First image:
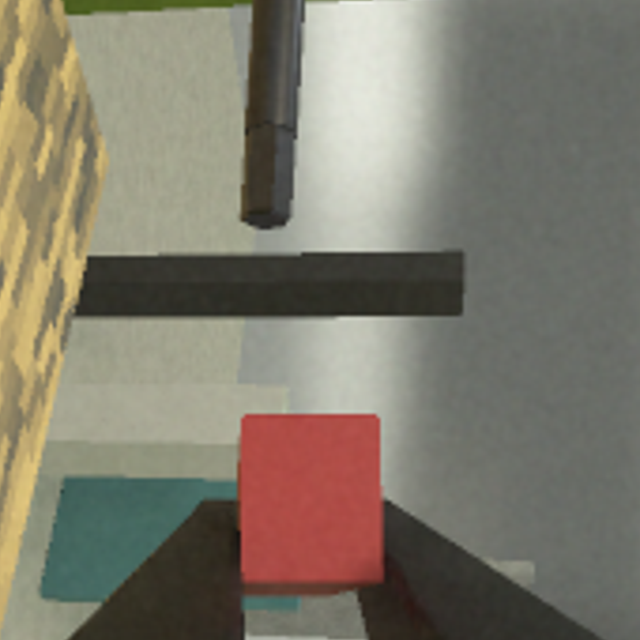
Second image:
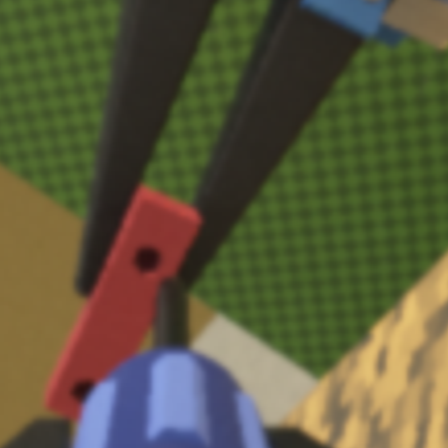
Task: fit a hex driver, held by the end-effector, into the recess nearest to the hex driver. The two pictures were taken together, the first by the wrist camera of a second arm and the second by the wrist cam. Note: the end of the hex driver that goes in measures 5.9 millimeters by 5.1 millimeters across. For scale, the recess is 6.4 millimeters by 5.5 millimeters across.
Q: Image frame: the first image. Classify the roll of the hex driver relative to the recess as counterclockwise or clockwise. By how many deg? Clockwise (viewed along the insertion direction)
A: Hard to tell from this view: somewhere between 5° counterclockwise and 38° counterclockwise. A closer look or another angle would help.

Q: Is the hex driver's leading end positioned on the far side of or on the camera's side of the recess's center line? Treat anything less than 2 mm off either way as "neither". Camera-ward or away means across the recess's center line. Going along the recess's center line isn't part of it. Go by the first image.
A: neither

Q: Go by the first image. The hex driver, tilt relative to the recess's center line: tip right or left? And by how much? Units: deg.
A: Left, 4°
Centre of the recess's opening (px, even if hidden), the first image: [300, 435]
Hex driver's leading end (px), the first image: [265, 221]
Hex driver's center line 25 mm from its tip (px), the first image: [278, 10]
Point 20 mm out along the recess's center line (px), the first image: [298, 255]
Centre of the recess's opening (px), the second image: [147, 260]
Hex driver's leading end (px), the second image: [171, 289]
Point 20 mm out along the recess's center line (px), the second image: [151, 281]
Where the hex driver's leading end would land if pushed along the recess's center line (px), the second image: [165, 264]
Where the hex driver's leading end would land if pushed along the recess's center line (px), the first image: [266, 434]
